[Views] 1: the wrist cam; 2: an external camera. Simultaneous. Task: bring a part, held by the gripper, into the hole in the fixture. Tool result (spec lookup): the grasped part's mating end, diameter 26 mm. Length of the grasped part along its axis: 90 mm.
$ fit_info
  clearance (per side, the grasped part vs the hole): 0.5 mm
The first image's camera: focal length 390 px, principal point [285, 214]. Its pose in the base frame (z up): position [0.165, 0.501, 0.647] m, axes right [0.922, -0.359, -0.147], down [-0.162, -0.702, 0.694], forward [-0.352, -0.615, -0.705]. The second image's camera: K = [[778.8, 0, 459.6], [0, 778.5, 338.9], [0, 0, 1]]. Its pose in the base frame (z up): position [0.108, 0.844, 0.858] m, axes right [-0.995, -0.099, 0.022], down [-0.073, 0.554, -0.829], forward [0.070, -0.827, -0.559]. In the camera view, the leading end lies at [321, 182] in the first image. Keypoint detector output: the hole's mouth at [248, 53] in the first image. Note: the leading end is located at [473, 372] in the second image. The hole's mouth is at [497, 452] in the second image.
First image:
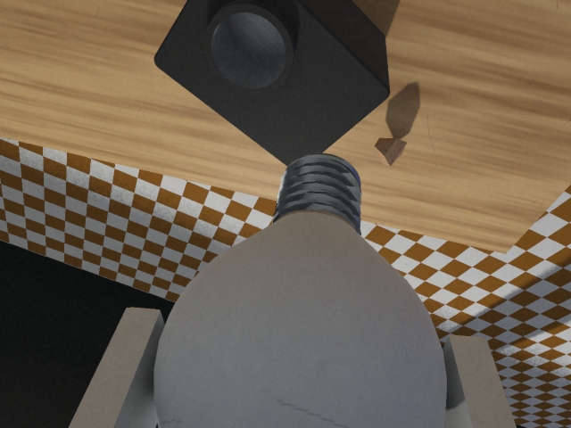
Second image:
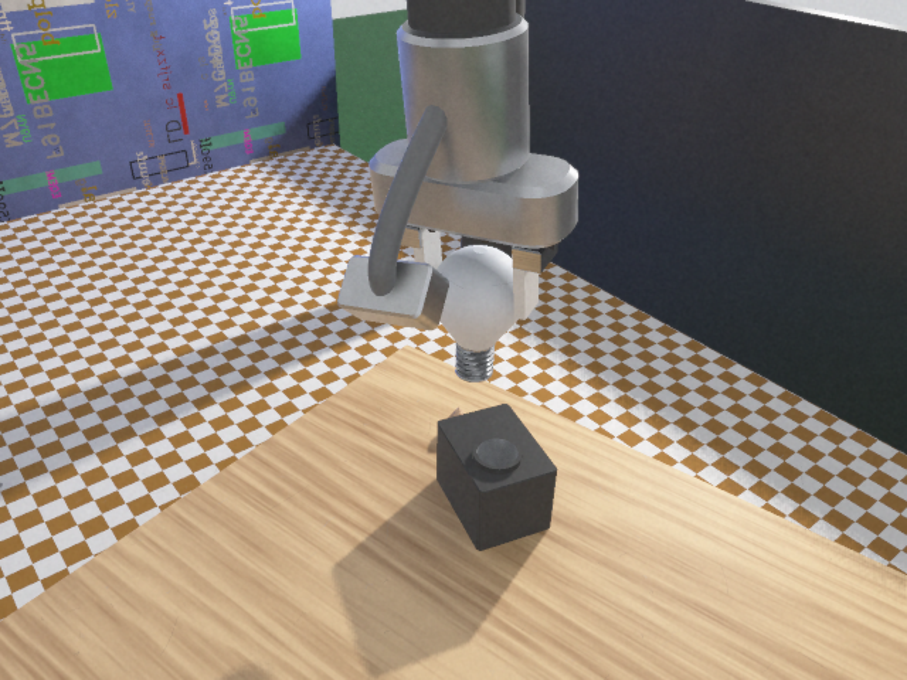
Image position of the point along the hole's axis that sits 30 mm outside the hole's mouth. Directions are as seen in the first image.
[227, 93]
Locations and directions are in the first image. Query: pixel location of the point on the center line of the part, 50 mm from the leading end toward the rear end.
[303, 323]
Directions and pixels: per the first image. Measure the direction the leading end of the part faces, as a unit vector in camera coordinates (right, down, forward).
[0.15, -0.72, 0.68]
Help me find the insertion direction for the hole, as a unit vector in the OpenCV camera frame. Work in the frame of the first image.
[0.15, -0.69, 0.71]
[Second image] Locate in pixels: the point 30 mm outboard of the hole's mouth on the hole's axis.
[499, 416]
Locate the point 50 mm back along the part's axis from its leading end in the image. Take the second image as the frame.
[477, 307]
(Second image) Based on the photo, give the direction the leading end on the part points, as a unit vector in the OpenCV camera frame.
[-0.03, 0.84, 0.53]
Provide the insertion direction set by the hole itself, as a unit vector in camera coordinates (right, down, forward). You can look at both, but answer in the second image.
[-0.02, 0.83, 0.56]
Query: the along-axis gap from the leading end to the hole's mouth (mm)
38.2 mm
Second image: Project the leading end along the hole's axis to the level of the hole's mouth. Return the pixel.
[472, 416]
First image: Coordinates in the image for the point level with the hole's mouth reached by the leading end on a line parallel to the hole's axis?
[329, 120]
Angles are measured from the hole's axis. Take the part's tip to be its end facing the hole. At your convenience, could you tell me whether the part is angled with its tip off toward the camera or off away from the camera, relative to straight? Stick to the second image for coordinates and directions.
Toward
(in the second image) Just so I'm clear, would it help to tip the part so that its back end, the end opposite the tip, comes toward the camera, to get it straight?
Yes
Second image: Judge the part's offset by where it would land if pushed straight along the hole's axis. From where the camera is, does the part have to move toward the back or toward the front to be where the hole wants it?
front
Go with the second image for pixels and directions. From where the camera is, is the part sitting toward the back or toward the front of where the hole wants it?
back
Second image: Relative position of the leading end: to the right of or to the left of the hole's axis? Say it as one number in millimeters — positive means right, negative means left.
-18.3
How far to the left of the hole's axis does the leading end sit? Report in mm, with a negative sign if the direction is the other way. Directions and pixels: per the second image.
18.3
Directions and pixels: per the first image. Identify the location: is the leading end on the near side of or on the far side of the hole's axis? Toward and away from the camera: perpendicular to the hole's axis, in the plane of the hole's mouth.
far side
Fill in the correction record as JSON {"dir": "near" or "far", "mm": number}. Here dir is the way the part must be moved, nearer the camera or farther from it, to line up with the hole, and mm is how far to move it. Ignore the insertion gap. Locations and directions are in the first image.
{"dir": "near", "mm": 15.9}
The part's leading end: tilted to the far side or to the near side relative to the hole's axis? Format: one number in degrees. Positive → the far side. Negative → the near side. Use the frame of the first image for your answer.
-2
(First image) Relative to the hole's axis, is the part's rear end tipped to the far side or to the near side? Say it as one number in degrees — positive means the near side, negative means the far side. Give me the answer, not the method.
-2
